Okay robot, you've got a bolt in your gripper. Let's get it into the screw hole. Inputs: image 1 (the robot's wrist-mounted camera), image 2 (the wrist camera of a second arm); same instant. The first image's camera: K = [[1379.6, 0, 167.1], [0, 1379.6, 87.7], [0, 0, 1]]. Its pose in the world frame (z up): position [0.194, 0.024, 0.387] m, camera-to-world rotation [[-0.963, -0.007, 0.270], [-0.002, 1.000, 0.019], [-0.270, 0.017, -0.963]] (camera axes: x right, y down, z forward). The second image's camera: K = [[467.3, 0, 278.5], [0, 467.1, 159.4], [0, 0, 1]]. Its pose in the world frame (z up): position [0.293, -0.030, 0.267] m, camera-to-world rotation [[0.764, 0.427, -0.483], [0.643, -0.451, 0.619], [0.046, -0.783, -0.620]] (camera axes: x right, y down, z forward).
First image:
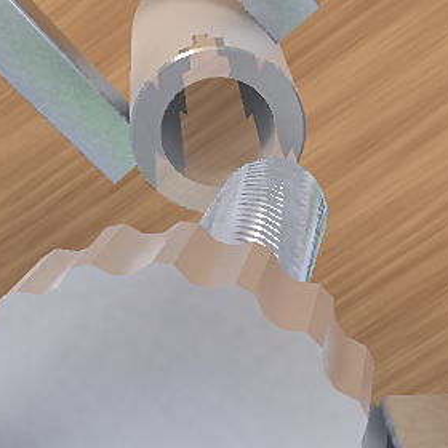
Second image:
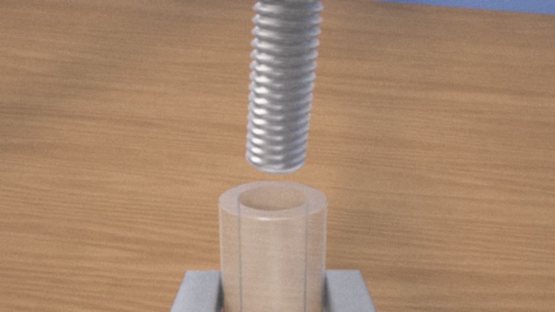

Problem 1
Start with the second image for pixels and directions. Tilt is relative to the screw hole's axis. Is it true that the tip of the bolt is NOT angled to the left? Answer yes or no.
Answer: no
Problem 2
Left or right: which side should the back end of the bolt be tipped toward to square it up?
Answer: Left
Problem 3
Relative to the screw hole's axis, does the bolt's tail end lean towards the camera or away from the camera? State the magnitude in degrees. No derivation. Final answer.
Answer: towards, 13°
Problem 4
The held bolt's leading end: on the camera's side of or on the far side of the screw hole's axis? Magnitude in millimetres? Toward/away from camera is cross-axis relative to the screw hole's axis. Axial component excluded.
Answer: far side, 12.5 mm
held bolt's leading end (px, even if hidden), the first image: (273, 208)
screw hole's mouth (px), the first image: (217, 132)
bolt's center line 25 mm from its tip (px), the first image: (251, 256)
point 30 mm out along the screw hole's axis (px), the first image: (230, 207)
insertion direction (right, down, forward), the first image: [-0.02, -0.28, 0.96]
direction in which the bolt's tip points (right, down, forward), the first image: [0.19, -0.16, 0.97]
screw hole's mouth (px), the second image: (272, 197)
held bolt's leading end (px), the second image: (275, 160)
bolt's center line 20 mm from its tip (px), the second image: (281, 88)
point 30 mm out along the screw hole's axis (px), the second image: (272, 71)
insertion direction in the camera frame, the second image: [0.00, 0.96, 0.27]
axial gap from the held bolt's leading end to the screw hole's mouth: 5.7 mm
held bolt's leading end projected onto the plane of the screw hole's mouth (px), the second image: (275, 181)
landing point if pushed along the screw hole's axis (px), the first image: (270, 194)
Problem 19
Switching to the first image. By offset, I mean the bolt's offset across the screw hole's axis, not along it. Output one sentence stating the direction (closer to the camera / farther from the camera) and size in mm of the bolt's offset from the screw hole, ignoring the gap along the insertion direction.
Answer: The bolt is 11.2 mm farther from the camera.
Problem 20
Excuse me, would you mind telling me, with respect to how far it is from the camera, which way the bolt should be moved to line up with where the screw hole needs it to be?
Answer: Nearer the camera
